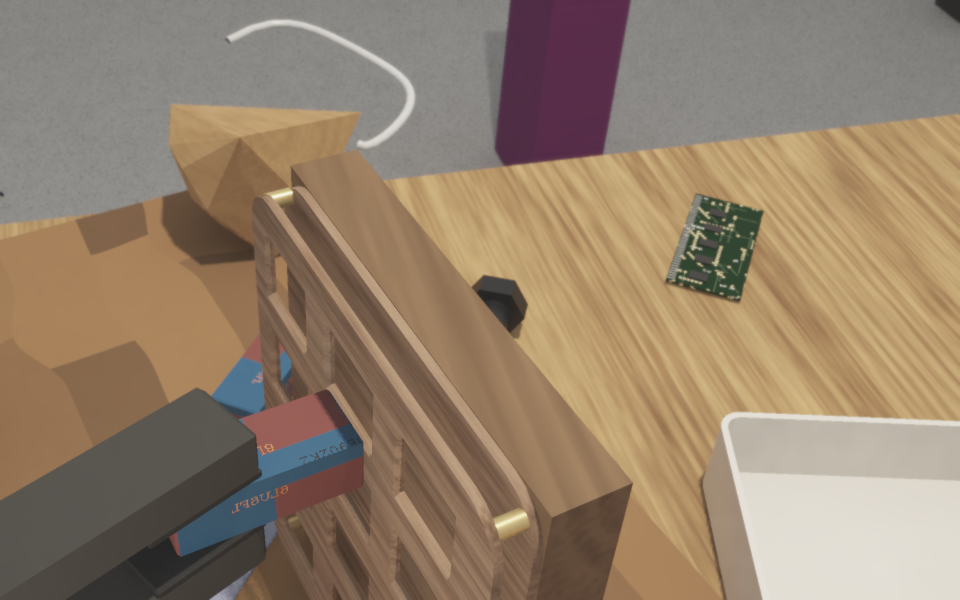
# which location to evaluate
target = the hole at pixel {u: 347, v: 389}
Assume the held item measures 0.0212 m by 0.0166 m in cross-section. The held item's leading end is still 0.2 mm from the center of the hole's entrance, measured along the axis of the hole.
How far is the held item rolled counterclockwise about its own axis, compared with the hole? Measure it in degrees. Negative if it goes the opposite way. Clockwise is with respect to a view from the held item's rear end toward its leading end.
+1

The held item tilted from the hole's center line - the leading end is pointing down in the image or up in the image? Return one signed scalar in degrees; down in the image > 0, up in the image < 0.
0

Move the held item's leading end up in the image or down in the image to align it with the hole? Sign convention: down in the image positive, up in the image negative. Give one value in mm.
-11

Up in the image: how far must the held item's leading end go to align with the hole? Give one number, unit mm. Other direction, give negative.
+11

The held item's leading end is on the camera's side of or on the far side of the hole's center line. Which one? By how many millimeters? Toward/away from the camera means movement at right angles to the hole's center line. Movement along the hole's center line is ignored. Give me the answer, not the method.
far side, 13 mm

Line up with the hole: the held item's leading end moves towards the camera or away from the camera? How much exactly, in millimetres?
towards, 13 mm

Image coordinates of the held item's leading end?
(346, 436)

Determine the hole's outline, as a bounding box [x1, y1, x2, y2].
[325, 325, 370, 454]

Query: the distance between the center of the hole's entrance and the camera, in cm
28.6 cm

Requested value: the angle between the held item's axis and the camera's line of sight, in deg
74°

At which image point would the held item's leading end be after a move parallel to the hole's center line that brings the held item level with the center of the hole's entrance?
(347, 436)

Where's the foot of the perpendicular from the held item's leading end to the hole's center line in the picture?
(346, 390)
